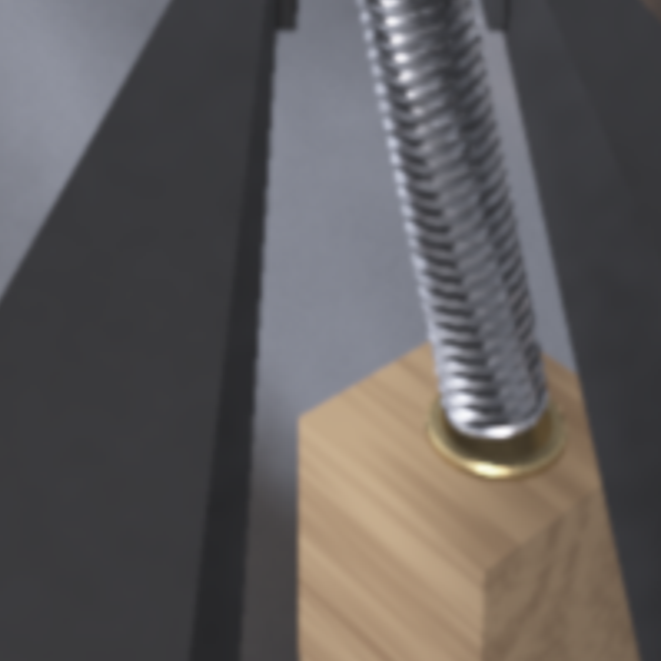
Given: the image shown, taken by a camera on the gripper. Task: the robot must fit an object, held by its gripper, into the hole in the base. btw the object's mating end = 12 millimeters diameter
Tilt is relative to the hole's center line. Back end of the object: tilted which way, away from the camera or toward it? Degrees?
Toward the camera, 2.6°

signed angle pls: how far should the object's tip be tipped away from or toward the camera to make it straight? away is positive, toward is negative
-2.6°

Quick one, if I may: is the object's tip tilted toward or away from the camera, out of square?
Away

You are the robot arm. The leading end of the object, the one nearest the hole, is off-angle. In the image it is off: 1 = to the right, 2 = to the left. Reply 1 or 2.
1

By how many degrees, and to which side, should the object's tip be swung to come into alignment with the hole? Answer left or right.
11.0 degrees, left

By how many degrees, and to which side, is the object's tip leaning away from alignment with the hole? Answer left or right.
11.0 degrees, right
